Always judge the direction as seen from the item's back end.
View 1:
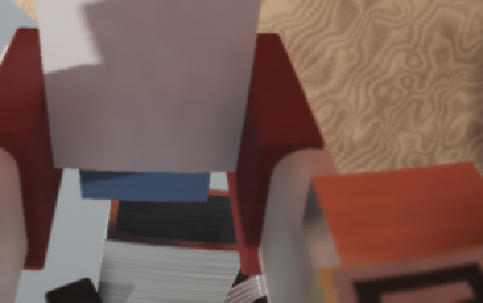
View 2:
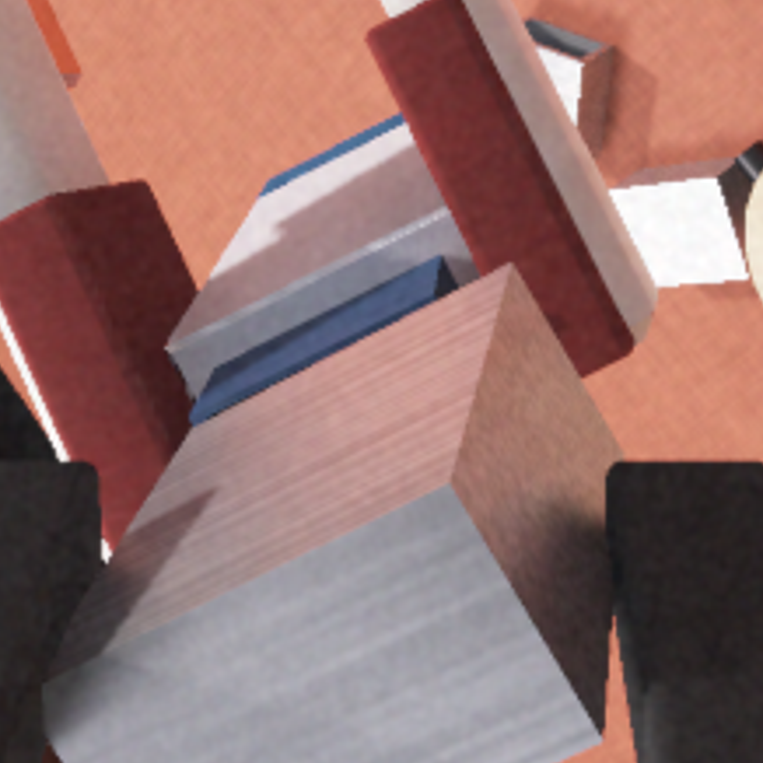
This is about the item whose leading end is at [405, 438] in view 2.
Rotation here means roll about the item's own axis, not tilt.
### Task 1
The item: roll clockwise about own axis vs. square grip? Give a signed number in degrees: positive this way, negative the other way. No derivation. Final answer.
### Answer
-30
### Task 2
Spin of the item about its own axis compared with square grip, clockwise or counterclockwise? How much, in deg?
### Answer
Counterclockwise, 30°
